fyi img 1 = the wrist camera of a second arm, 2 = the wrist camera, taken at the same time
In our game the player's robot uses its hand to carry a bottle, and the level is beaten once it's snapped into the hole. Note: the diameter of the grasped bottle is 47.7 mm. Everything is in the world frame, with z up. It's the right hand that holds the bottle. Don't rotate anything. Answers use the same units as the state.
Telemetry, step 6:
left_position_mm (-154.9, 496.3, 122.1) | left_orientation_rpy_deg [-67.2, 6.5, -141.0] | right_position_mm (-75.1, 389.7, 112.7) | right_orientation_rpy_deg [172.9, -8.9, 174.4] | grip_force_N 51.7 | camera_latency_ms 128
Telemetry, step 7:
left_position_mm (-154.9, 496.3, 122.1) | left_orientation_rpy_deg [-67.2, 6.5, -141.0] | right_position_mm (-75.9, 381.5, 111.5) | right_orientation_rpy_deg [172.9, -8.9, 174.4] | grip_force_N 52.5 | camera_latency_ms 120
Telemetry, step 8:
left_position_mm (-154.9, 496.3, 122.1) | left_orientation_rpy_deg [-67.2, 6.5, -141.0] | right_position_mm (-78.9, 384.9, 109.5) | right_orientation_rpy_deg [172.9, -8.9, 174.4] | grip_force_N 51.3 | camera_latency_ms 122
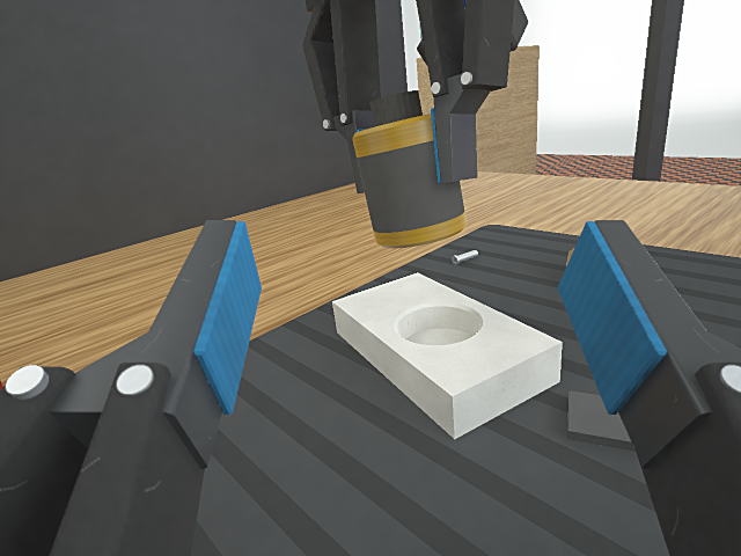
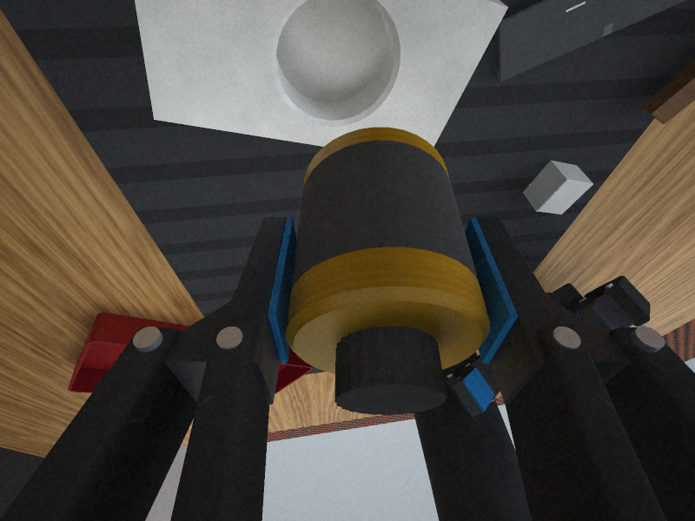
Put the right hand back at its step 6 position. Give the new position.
(-75.1, 389.7, 112.7)
